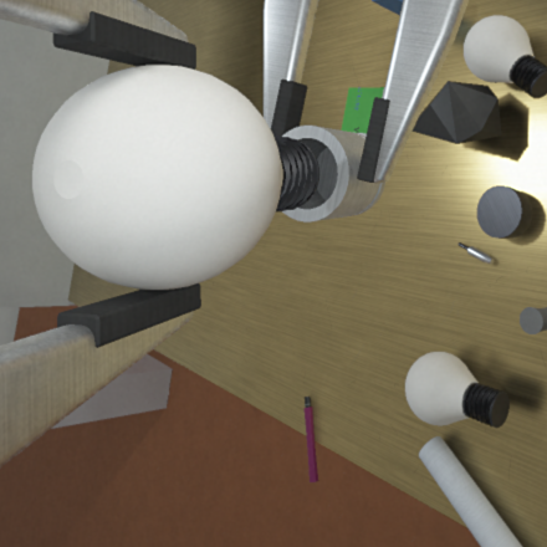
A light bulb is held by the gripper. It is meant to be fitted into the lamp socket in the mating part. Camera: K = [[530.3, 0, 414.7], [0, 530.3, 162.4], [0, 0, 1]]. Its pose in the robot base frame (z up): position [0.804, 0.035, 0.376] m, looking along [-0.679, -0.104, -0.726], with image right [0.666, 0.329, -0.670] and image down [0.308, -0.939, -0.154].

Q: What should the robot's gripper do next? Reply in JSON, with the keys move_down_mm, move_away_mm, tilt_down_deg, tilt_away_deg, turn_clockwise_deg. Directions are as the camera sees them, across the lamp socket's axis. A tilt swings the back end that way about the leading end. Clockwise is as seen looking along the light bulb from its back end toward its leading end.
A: {"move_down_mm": -0.1, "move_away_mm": -0.3, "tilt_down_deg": -1, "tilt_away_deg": 5, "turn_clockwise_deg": 0}

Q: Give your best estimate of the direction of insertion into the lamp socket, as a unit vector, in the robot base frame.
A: [-0.38, 0.00, -0.93]

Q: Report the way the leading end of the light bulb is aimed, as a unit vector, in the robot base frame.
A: [-0.46, -0.01, -0.89]
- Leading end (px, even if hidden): (288, 173)
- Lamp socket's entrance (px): (306, 173)
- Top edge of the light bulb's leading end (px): (288, 140)
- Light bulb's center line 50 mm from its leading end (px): (191, 176)

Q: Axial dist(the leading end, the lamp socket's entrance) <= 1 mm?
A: No
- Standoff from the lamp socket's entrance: 1.09 cm
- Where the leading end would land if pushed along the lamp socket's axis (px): (305, 173)
